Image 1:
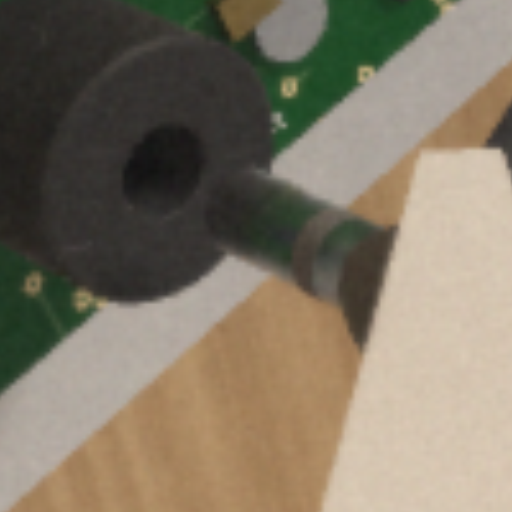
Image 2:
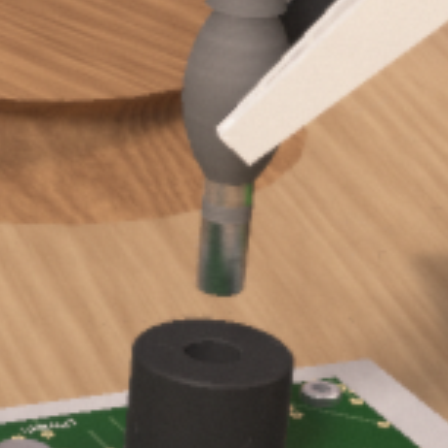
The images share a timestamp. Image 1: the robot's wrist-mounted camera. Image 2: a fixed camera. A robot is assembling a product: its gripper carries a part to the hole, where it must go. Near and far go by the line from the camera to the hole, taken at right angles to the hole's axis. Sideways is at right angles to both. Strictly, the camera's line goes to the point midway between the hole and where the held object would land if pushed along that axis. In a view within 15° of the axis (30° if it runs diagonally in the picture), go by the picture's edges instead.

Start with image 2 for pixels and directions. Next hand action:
It's lined up and straight, so push it straight in.
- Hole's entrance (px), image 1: [166, 172]
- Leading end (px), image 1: [239, 208]
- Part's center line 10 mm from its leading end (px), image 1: [336, 256]
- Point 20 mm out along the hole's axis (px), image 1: [355, 265]
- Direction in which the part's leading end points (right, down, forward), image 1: [-0.72, -0.23, 0.65]
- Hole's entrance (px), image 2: [213, 350]
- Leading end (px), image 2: [219, 286]
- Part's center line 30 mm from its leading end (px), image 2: [242, 43]
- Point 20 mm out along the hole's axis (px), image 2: [228, 192]
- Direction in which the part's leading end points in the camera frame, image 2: [-0.05, 0.93, 0.37]
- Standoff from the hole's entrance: 8.2 mm
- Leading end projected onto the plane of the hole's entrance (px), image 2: [213, 350]
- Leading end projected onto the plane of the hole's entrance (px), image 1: [166, 172]
